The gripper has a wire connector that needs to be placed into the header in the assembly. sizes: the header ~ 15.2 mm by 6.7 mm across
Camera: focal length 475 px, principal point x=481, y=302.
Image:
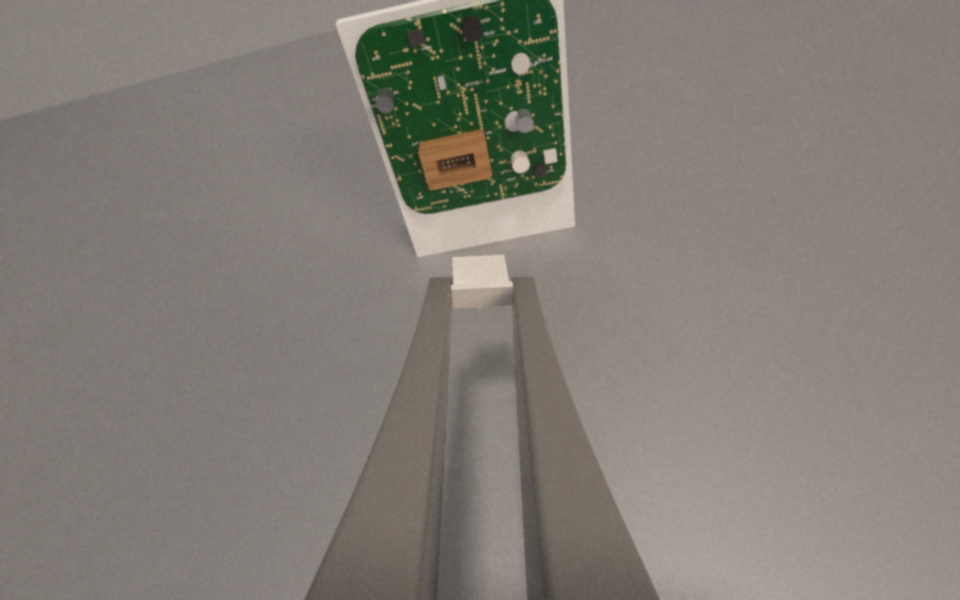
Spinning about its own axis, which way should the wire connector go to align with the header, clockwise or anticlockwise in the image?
It should go anticlockwise.
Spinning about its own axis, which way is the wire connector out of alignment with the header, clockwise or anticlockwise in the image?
It's out clockwise.
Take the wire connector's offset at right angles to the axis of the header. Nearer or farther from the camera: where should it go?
farther
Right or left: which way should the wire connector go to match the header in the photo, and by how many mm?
Left, 4 mm
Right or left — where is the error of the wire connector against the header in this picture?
Right
